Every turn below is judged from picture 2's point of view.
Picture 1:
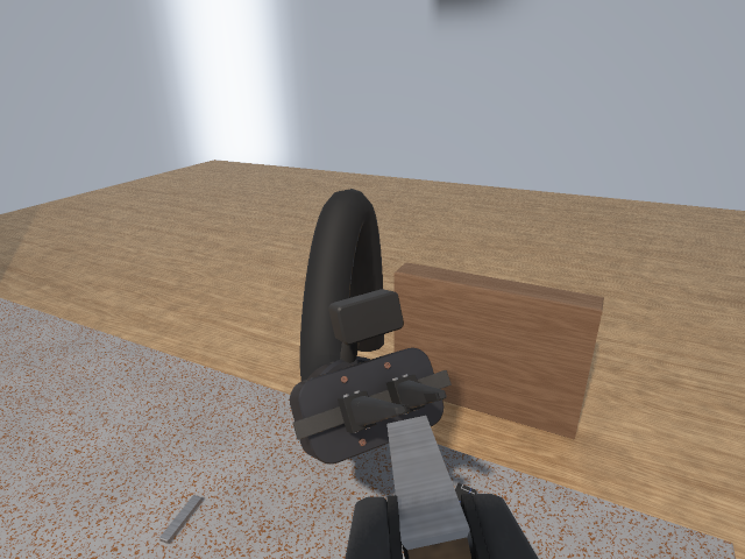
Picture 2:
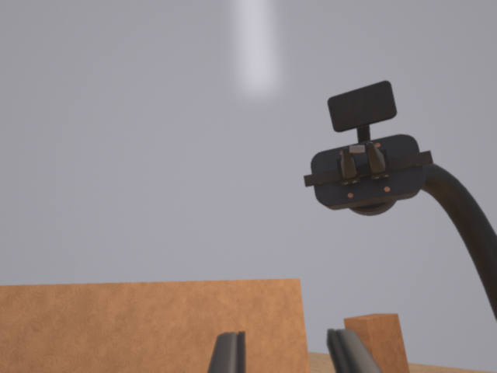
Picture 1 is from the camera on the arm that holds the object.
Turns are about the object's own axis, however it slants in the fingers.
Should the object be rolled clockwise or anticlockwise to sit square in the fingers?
anticlockwise
